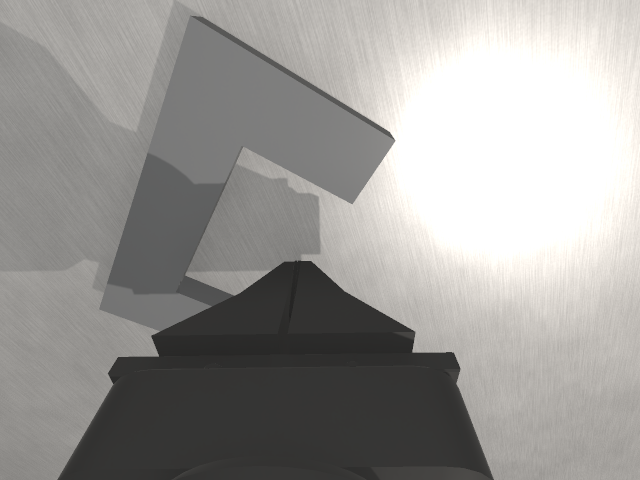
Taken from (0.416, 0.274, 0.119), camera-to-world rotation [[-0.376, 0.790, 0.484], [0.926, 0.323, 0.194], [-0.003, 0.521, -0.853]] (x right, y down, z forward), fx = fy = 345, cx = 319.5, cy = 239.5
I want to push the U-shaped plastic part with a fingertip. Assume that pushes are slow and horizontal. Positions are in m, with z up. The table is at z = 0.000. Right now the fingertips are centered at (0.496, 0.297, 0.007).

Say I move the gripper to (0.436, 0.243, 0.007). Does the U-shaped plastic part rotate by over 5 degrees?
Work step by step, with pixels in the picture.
The push goes from (298, 270) to (195, 59).
In the picture, it goes mostly up.
The center of mass is at (211, 221).
The push's line passes right of the center of mass.
Pushing up, right of the center of mass, turns it counterclockwise.
Answer: Yes

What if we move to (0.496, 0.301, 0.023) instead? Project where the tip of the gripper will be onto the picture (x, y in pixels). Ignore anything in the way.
(305, 300)
